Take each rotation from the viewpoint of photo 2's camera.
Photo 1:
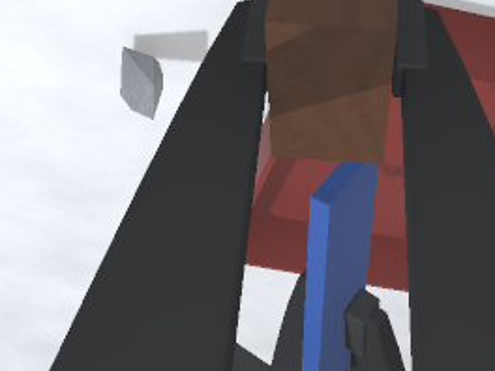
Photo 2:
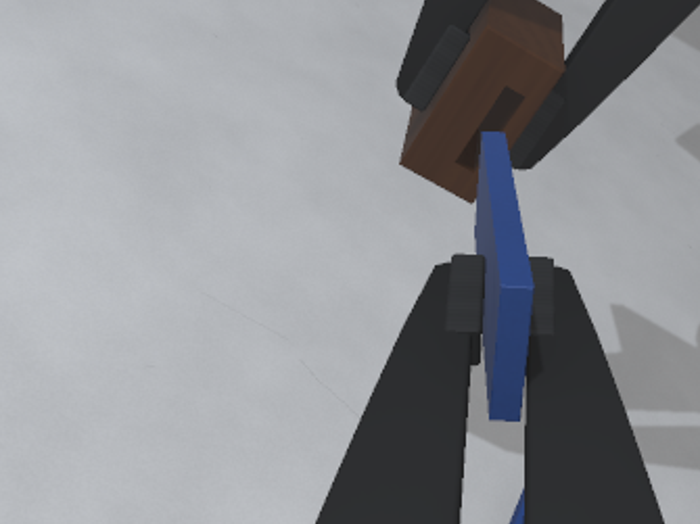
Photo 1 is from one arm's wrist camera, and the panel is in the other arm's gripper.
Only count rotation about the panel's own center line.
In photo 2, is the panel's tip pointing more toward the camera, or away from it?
Away
